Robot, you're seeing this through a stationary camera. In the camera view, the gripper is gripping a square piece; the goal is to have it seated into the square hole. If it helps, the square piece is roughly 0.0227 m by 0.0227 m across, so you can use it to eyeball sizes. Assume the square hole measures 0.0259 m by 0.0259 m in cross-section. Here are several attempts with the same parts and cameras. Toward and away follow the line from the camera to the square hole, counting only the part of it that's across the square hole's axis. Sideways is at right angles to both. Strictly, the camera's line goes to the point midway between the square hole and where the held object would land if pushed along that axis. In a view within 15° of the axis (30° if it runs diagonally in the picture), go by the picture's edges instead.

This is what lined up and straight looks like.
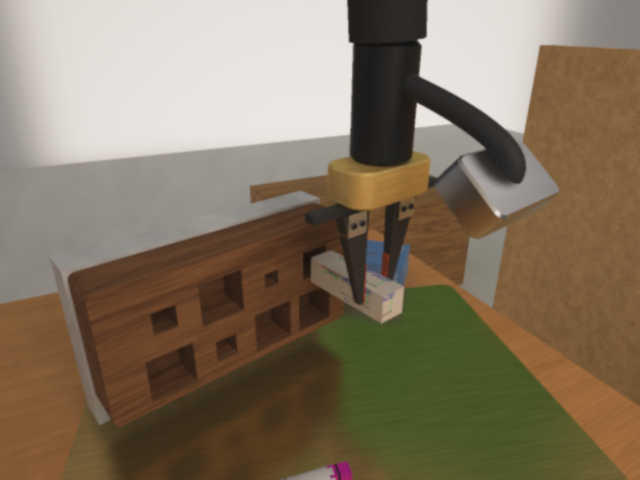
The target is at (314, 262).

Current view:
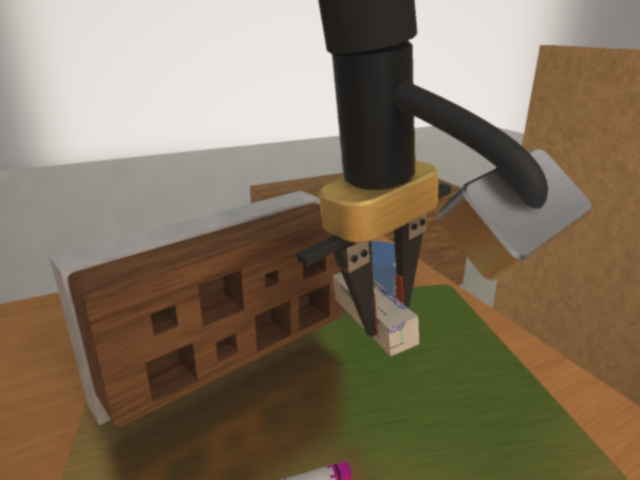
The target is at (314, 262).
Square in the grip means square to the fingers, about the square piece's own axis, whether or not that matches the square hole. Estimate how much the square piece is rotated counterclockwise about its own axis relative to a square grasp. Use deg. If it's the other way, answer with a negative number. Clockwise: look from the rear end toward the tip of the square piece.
0
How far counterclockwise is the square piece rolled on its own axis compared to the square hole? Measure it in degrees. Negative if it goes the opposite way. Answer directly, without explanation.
7
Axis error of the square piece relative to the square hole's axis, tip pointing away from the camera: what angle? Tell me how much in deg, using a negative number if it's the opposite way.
13
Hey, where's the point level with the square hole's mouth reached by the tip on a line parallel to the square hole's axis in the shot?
(311, 263)
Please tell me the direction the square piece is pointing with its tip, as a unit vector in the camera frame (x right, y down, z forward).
[-0.42, -0.36, 0.84]

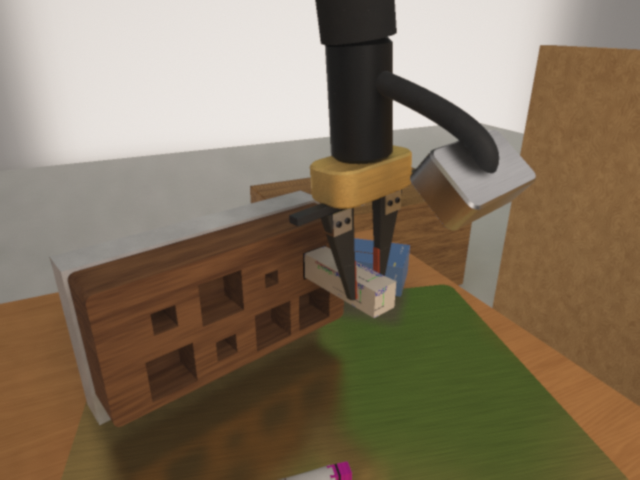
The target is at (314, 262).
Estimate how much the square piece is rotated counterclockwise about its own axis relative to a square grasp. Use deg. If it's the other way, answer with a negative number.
-3
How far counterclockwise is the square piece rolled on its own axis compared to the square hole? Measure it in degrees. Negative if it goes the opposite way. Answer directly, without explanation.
0
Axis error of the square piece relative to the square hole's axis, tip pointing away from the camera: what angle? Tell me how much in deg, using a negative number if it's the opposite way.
0
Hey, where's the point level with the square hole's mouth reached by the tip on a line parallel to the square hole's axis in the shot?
(314, 261)
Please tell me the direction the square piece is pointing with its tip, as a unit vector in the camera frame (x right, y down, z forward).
[-0.65, -0.32, 0.68]

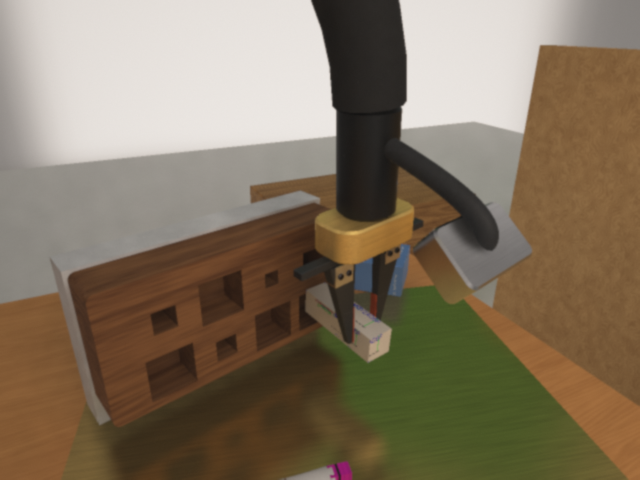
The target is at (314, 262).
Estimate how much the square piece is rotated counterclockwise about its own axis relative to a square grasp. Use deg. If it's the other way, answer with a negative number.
-1
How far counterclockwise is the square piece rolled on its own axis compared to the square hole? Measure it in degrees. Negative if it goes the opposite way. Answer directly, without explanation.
1
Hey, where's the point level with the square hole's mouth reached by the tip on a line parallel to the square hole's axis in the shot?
(314, 295)
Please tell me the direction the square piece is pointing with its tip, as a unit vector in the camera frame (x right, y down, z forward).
[-0.62, -0.39, 0.69]

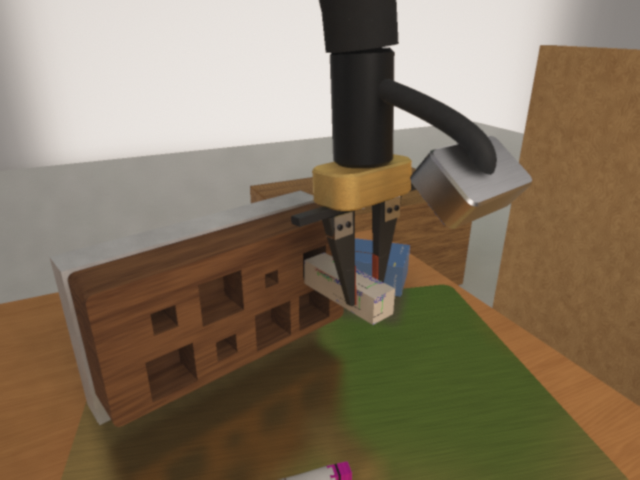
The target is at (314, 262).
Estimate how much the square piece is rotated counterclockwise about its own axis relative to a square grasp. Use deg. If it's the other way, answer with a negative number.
0
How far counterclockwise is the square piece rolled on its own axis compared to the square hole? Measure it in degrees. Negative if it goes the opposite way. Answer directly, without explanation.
0
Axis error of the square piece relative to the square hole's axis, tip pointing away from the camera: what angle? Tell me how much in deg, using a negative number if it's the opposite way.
0
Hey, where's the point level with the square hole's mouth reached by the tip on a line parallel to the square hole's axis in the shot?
(314, 267)
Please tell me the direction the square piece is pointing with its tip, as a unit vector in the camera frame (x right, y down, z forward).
[-0.65, -0.32, 0.69]

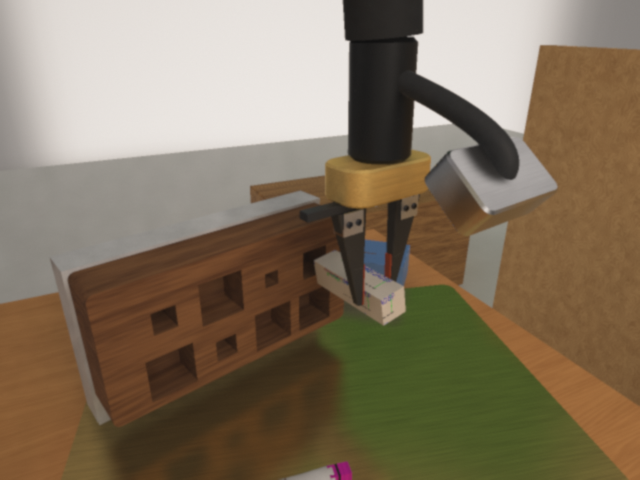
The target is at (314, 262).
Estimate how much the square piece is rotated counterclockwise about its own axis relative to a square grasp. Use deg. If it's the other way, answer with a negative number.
9
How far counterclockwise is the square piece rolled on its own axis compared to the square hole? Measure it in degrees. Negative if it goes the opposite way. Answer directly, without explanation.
9
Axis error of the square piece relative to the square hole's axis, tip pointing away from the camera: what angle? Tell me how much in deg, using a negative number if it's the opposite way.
4
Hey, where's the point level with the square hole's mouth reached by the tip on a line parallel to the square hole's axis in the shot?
(317, 261)
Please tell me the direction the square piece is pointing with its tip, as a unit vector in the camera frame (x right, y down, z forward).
[-0.59, -0.31, 0.74]

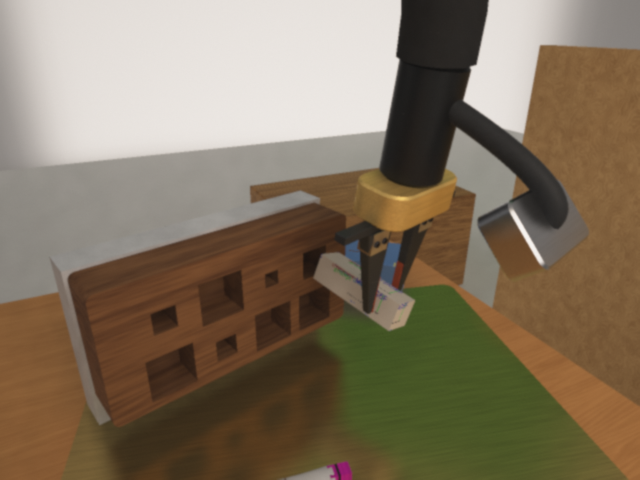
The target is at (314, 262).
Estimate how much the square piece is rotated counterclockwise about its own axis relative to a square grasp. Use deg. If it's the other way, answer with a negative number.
-16
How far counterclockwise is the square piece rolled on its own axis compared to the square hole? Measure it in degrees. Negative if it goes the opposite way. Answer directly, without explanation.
-16
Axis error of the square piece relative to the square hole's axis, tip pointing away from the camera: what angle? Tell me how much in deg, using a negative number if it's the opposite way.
-9
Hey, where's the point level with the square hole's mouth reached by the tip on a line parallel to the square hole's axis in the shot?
(316, 259)
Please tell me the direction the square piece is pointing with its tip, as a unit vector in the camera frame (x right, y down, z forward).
[-0.70, -0.44, 0.57]

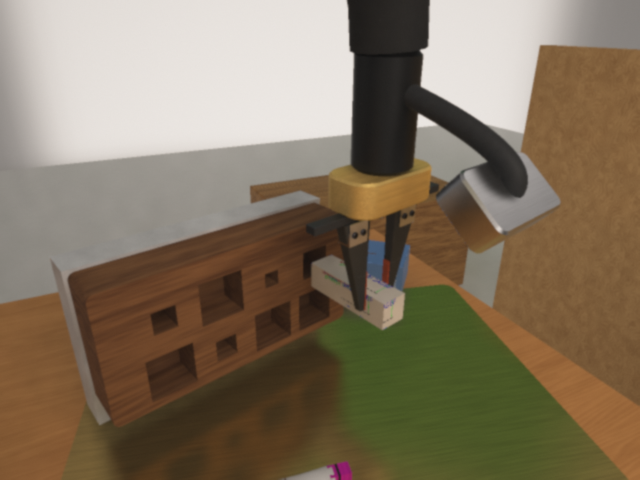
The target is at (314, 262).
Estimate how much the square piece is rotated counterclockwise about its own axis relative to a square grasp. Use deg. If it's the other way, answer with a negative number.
0
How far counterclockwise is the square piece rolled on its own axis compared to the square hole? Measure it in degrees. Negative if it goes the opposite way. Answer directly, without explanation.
1
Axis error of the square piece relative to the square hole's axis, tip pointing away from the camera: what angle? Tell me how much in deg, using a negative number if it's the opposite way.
-1
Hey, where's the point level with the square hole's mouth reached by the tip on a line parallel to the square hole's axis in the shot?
(314, 266)
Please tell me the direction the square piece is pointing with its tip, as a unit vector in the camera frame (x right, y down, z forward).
[-0.65, -0.33, 0.68]
